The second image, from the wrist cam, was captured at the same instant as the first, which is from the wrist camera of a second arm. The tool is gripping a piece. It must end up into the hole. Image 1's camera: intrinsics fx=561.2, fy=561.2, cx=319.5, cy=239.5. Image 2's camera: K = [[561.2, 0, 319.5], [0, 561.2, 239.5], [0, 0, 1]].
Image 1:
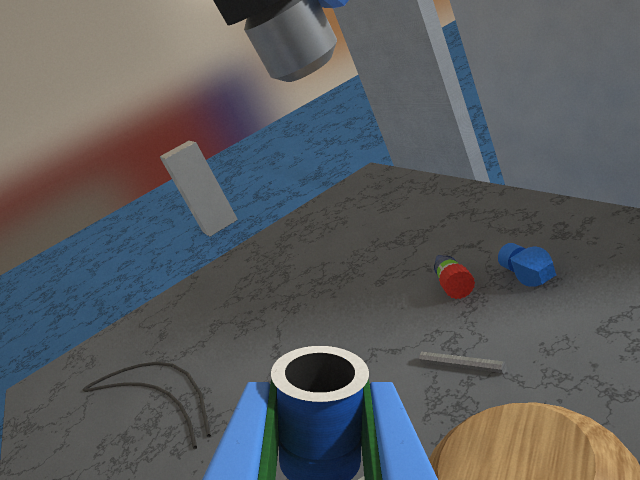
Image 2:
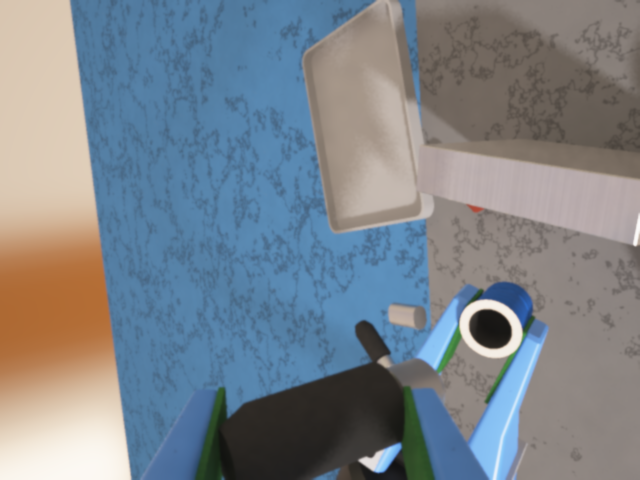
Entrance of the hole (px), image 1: (320, 371)
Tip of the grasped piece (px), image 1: (308, 68)
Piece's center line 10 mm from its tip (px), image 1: (283, 19)
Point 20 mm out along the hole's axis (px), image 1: (320, 285)
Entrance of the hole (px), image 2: (490, 329)
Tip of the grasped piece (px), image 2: (431, 384)
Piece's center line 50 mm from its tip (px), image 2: (235, 456)
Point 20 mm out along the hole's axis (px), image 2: (472, 354)
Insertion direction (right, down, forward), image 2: [0.52, -0.26, 0.81]
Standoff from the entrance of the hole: 61 mm
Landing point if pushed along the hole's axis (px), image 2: (497, 298)
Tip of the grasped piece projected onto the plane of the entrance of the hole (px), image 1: (310, 344)

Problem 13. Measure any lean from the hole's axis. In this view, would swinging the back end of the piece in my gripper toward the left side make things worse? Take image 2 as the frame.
Yes

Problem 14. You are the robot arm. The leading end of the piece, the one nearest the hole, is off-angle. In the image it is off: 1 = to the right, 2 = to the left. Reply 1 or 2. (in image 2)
1

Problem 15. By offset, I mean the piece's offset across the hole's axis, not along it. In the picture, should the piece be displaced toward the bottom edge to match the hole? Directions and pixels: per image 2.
Yes
